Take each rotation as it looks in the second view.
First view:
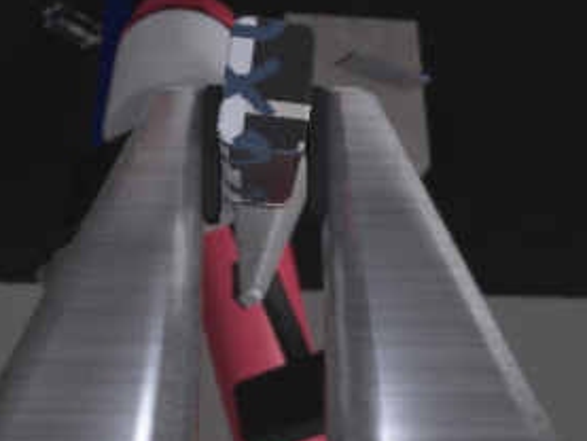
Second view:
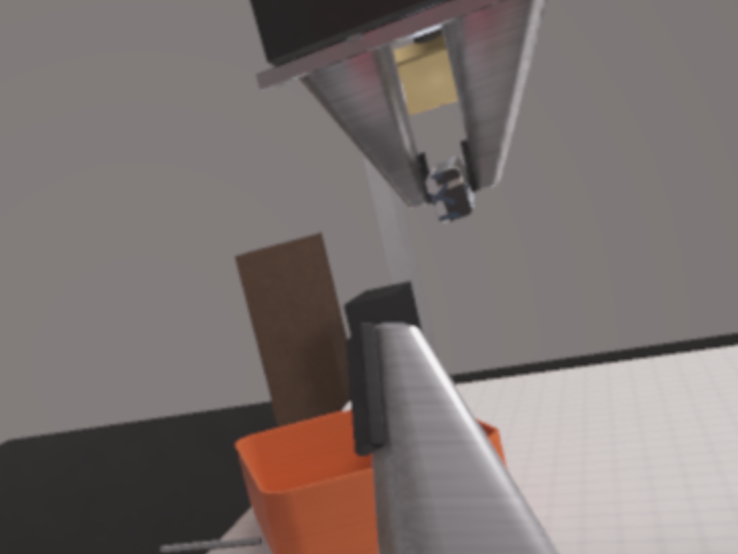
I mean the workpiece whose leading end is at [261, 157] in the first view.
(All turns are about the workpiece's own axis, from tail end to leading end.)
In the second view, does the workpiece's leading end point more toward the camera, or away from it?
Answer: toward

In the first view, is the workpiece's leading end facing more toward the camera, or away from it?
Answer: away

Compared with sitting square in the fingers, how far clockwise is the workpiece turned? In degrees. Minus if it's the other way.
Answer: -6

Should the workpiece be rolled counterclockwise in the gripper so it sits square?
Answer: no
